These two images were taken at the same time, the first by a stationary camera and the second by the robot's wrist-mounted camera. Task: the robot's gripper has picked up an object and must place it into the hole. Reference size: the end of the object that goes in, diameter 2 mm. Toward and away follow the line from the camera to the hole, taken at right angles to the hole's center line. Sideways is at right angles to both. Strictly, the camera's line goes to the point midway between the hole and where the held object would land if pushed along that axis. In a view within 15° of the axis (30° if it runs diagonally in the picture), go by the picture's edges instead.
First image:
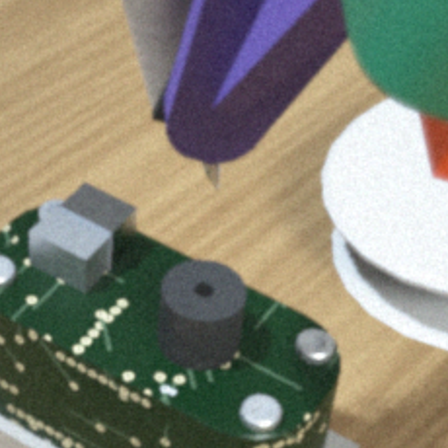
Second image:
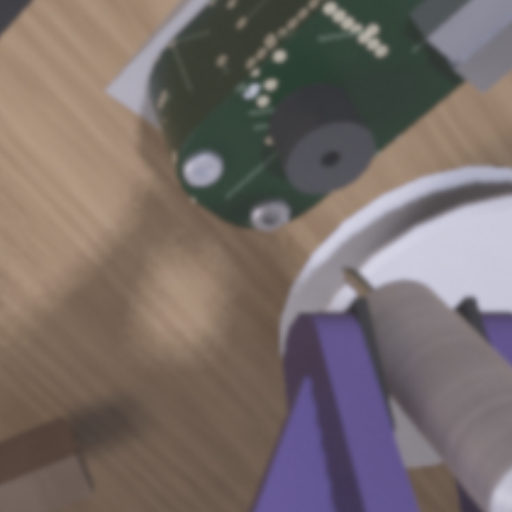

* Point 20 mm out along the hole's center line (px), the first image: (215, 182)
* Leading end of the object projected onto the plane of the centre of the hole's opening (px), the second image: (291, 156)
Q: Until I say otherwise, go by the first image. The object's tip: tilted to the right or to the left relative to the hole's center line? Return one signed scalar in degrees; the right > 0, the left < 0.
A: 15
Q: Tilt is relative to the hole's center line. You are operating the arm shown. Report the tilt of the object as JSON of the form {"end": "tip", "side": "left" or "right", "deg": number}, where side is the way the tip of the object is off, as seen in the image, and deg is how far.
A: {"end": "tip", "side": "right", "deg": 15}
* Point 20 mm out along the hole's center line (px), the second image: (376, 248)
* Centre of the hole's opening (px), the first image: (203, 289)
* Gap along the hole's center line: 24.2 mm
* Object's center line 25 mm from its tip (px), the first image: (177, 28)
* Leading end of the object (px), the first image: (217, 188)
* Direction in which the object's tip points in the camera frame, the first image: [0.22, 0.66, 0.72]
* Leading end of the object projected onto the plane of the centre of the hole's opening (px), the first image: (202, 319)
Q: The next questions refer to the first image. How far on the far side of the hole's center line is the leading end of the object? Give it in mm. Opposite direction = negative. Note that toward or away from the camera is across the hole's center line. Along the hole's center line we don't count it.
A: -5.6
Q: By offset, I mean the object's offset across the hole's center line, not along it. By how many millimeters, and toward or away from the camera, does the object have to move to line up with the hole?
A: 5.6 mm away from the camera.
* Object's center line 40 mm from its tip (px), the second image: (500, 438)
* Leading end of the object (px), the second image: (343, 266)
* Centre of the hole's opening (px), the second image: (330, 159)
